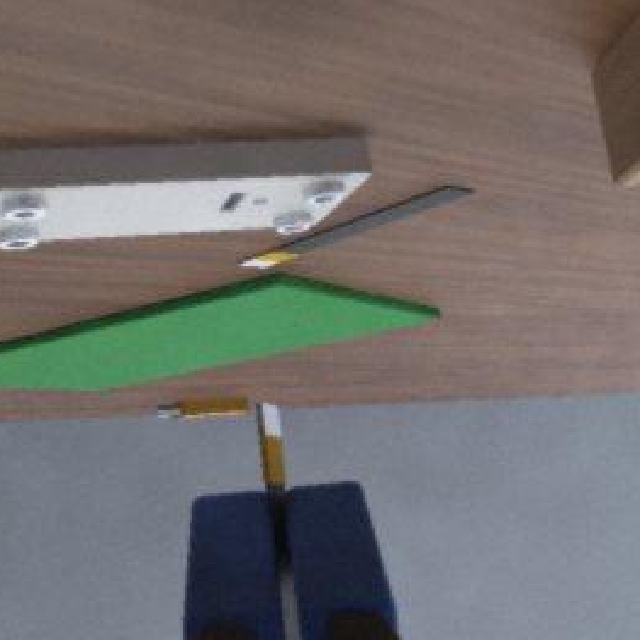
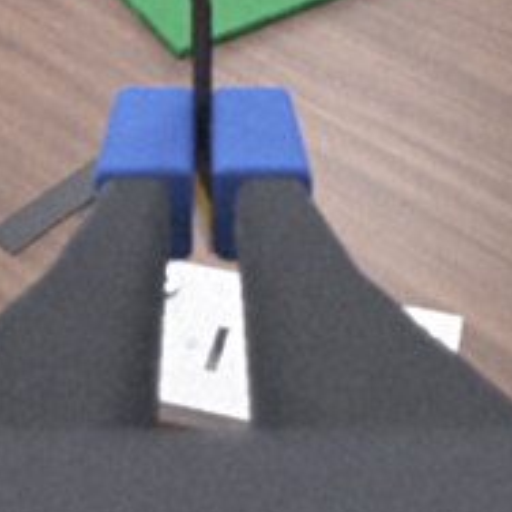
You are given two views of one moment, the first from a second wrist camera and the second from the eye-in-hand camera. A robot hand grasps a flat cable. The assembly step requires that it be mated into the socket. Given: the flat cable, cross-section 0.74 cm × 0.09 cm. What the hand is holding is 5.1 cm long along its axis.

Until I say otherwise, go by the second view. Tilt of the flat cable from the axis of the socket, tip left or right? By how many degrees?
Left, 1°
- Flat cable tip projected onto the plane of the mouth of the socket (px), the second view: (210, 367)
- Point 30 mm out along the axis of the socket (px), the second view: (211, 210)

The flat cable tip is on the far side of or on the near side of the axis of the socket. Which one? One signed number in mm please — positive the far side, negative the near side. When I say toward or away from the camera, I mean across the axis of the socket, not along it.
-3.4

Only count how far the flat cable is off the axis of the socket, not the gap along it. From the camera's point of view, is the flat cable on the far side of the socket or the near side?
The near side

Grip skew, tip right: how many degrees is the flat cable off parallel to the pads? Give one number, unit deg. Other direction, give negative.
+1
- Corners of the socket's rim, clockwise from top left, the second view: (218, 326), (230, 328), (215, 372), (204, 369)
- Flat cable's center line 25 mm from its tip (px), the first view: (288, 604)

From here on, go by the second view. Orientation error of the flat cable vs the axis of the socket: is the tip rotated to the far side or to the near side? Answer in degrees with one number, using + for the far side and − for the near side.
+1
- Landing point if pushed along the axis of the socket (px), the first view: (239, 194)
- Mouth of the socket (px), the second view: (217, 348)
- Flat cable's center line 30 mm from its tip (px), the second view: (201, 62)
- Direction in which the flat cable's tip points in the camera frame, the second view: [0.02, 0.78, 0.63]

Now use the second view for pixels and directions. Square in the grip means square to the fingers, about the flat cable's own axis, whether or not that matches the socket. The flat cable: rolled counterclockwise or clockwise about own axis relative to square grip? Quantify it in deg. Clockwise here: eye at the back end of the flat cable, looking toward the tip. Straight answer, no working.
Counterclockwise, 16°

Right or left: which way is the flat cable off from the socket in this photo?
It's off to the left.

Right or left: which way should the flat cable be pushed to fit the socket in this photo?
It should be pushed to the right.
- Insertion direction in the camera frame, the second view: [0.04, 0.78, 0.62]
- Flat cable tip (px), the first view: (266, 405)

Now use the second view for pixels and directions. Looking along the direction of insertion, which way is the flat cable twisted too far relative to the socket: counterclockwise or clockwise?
counterclockwise

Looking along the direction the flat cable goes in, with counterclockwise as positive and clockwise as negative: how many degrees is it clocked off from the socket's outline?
32°
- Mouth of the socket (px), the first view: (233, 202)
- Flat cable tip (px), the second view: (204, 234)
